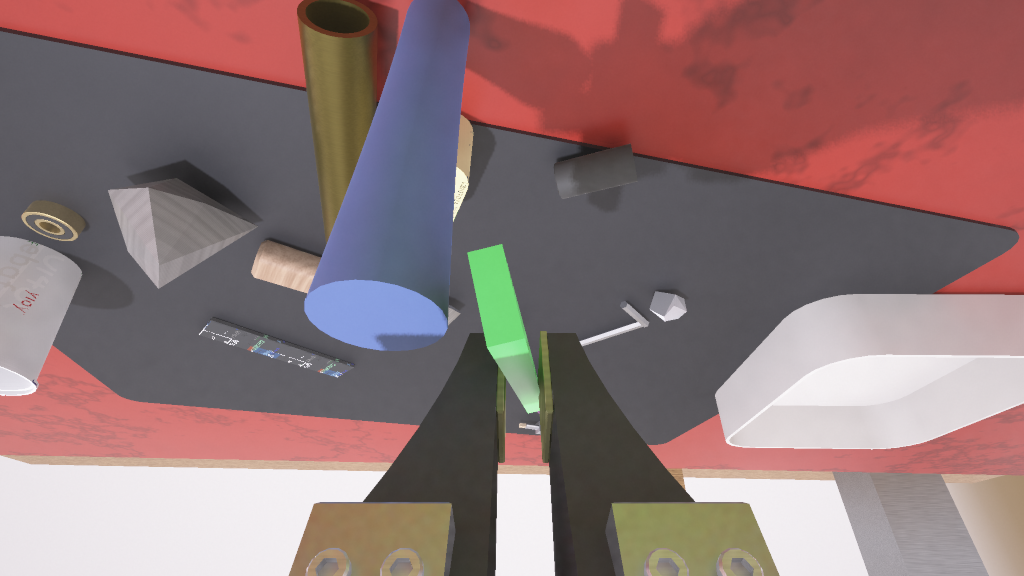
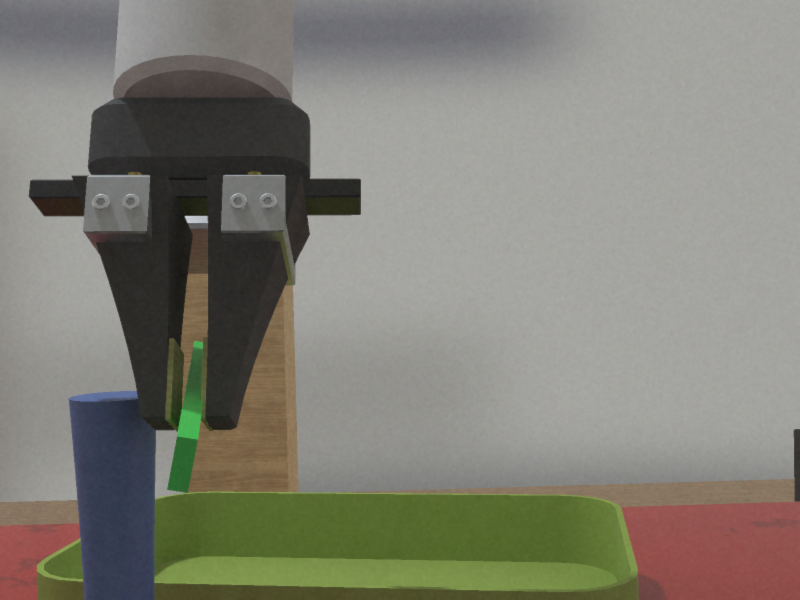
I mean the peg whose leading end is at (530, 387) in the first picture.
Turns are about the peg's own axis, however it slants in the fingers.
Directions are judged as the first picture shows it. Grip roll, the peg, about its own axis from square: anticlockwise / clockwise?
Anticlockwise
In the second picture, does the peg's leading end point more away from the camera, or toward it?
Toward
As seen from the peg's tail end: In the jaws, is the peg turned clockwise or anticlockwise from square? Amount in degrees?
Anticlockwise, 13°
